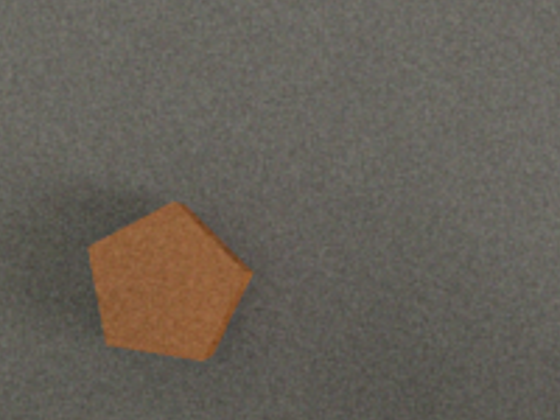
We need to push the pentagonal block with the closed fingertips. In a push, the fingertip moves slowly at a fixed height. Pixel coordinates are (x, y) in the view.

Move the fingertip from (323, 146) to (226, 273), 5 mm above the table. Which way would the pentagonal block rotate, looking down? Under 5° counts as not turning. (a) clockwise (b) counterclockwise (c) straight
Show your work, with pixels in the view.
In the view, it goes mostly down.
The center of mass is at (169, 285).
The push's line passes right of the center of mass.
Pushing down, right of the center of mass, turns it clockwise.
Answer: a
